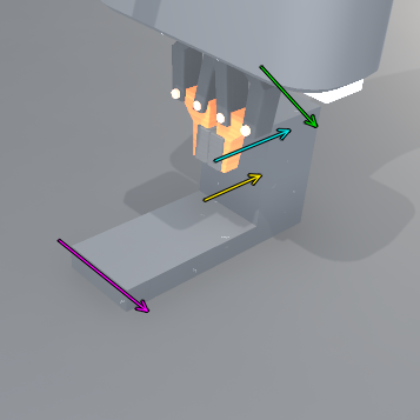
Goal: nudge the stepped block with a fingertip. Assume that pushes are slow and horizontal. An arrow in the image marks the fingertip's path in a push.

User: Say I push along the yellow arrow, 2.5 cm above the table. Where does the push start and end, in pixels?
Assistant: From [204, 200] to [259, 175]

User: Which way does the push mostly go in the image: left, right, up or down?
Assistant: right

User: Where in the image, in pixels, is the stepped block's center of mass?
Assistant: [230, 185]

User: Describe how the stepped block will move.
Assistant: It slides along with almost no turn.
